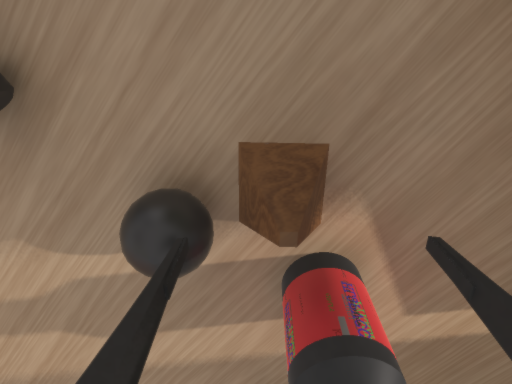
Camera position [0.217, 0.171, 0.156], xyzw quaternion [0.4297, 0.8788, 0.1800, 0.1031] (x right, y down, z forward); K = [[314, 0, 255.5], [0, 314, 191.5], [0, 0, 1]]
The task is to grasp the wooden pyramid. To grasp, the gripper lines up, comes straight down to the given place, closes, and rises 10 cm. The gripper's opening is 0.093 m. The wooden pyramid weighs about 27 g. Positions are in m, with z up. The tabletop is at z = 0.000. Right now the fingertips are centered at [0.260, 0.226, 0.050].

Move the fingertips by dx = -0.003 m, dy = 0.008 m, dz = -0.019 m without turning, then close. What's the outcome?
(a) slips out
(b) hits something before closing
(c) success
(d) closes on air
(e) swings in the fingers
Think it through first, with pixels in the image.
Open fingertips: [215, 225] and [423, 224]
Their height above the table: 0.032 m
Way in: clear.
The fingers overlap it by 0.022 m from their tips.
Width at the pads: 0.022 m
Once gripped, the pads press on it about 20° from head-on.
Weight: about 27 g
Center of mass: [283, 197], 0.006 m horizontally from the middle of where it's gripped
The pads can hold that.
Answer: c

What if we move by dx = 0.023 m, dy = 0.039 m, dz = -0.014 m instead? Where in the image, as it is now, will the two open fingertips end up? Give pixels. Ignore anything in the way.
[236, 299] and [428, 300]

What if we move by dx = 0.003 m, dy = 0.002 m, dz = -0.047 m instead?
[208, 200] and [383, 199]
